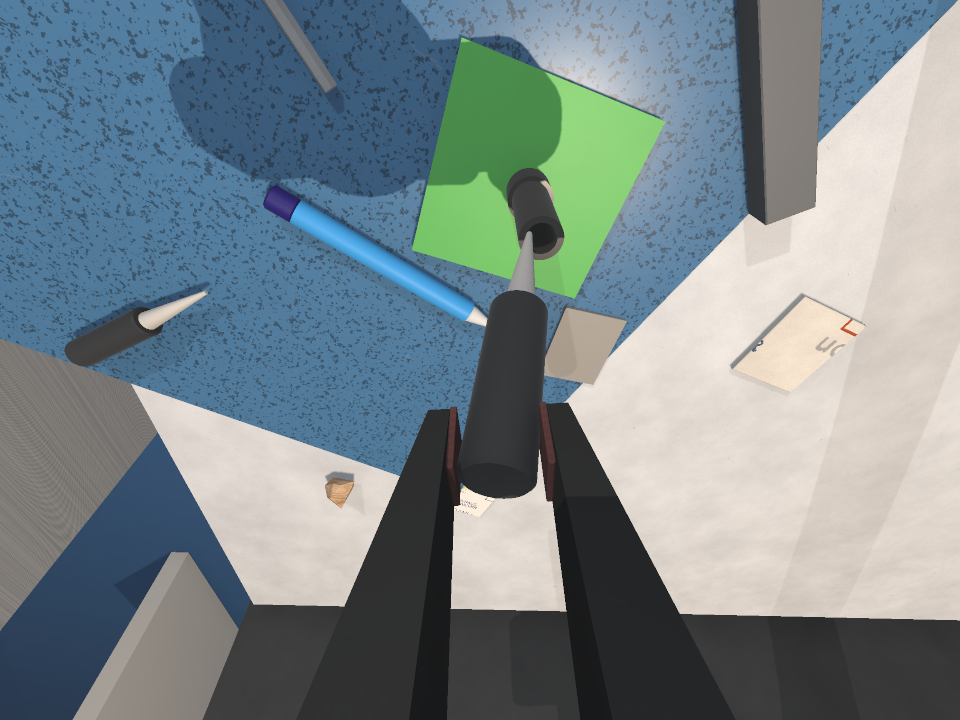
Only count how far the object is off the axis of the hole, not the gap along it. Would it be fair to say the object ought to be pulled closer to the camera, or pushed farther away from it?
pushed
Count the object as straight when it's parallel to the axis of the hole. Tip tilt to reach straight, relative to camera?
7° away from the camera.
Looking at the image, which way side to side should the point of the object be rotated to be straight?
Left
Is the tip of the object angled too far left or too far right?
Too far right
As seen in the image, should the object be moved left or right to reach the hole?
Right
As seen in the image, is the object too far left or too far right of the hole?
Too far left
